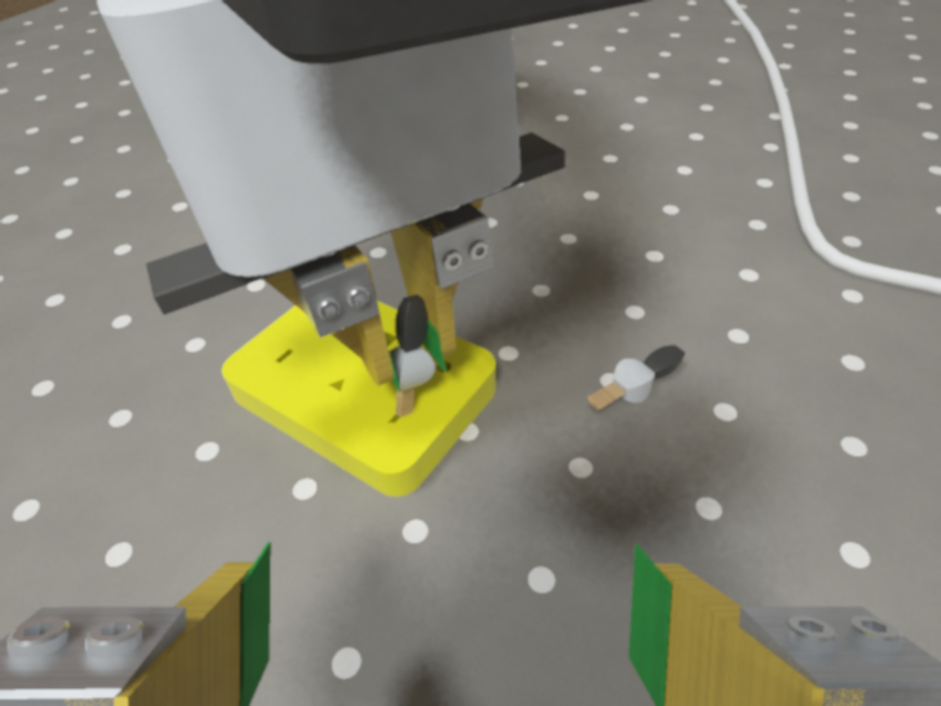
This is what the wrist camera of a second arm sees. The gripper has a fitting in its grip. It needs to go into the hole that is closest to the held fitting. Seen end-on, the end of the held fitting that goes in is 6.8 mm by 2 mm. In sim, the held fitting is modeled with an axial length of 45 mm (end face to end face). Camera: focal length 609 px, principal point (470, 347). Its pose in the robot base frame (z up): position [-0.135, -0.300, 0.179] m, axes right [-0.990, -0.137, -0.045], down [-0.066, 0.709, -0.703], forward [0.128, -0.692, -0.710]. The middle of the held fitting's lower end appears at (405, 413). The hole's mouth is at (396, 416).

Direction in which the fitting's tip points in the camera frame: [-0.11, 0.84, 0.53]
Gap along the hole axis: 1.0 mm
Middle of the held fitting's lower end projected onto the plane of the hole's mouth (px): (405, 415)

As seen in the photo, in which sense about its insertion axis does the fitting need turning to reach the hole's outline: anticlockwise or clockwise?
anticlockwise

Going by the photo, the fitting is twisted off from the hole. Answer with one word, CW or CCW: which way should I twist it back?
CCW

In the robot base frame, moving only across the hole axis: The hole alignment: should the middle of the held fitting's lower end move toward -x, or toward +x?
+x

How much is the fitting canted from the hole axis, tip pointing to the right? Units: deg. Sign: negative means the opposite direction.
-12

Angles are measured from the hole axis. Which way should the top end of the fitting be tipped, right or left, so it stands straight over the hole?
It should be tipped left.

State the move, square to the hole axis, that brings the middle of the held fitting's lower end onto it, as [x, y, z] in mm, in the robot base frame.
[3.0, 1.1, 0.0]

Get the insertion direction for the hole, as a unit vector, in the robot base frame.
[0.00, 0.00, -1.00]

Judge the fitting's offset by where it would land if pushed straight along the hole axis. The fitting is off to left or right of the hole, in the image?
Right

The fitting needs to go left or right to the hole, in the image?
Left

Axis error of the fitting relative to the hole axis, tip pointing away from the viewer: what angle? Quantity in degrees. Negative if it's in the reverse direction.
-11

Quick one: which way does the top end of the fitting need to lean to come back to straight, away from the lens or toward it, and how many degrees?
Toward the lens, 11°
